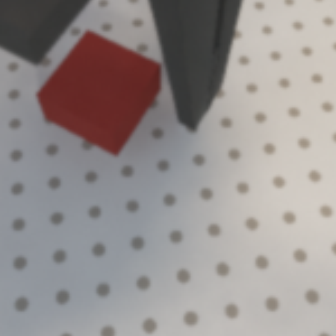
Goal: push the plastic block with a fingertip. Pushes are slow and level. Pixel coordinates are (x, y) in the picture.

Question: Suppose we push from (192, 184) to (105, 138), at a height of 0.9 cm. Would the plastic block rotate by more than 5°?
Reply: Yes.
